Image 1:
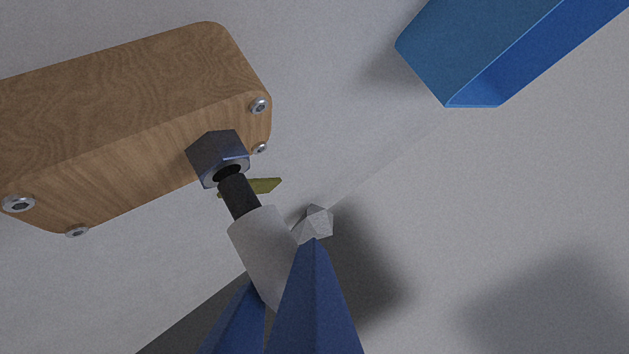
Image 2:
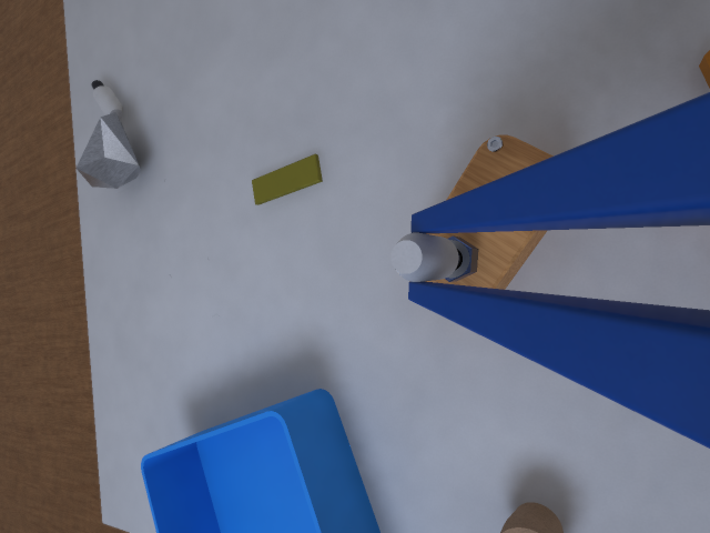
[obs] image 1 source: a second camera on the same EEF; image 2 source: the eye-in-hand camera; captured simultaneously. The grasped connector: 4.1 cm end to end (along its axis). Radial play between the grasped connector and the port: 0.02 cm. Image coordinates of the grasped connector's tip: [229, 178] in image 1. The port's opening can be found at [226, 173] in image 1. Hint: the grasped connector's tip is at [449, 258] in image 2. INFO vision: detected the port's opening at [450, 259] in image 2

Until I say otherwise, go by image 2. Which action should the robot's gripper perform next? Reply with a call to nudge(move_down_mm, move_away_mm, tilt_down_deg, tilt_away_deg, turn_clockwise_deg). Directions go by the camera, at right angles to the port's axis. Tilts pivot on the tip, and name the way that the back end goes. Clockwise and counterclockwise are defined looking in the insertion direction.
nudge(0.1, 0.0, 0, 0, 0)
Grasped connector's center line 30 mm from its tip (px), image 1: [280, 271]
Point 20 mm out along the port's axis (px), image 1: [259, 232]
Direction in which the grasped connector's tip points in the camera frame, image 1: [-0.52, -0.81, 0.28]
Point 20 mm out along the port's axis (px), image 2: [432, 258]
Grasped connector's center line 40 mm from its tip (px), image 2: [407, 257]
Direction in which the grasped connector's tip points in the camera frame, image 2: [0.50, -0.01, 0.87]
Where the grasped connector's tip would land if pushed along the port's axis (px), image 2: [450, 258]
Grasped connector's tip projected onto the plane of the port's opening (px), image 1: [226, 173]
